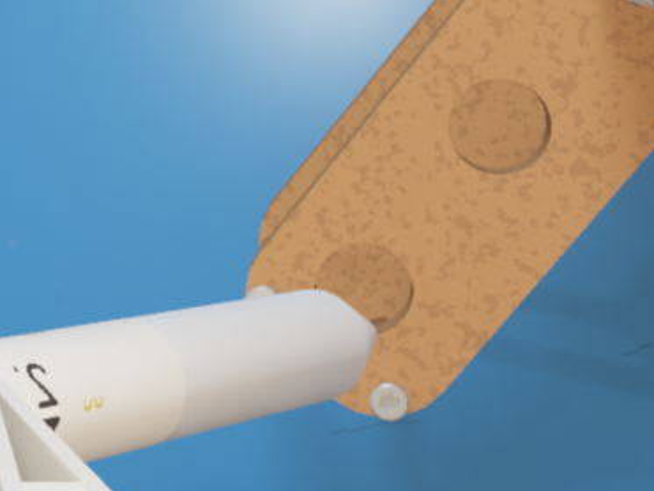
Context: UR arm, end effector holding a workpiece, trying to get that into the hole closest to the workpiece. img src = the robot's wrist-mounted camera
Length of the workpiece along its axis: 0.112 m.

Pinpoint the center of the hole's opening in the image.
x=363, y=289
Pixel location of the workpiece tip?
x=365, y=334
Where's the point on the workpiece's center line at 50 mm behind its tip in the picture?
x=158, y=377
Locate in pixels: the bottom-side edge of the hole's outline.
x=362, y=335
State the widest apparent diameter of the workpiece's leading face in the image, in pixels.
27 px
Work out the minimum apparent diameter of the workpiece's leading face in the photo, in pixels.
23 px
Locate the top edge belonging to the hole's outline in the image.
x=364, y=242
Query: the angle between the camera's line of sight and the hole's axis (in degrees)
12°
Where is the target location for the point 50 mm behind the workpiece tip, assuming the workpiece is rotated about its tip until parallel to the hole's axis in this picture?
x=372, y=437
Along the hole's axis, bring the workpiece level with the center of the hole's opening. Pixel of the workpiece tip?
x=361, y=280
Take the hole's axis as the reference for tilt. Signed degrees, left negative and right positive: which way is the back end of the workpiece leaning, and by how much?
-29°
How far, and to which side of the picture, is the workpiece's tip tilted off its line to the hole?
29° to the right
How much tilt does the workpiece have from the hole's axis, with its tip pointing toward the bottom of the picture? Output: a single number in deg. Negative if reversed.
4
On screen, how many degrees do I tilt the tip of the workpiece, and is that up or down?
4°, up
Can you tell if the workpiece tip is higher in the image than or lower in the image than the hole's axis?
higher
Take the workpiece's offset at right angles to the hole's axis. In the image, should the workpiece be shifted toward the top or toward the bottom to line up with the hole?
Toward the bottom
